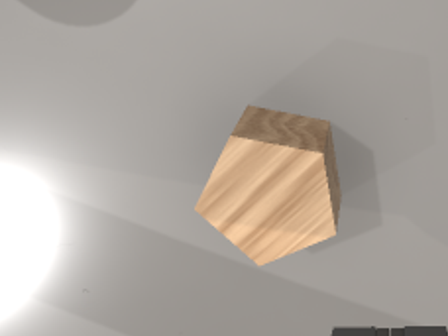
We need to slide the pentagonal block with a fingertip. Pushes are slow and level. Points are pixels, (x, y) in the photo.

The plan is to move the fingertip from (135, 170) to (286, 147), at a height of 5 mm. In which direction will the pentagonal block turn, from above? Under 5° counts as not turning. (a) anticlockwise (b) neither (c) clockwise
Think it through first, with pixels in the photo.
In the photo, it goes mostly right.
The center of mass is at (275, 182). Projected to the push's height, it's at (280, 168).
The push's line passes above the center of mass.
Pushing right, above the center of mass, turns it clockwise.
Answer: c
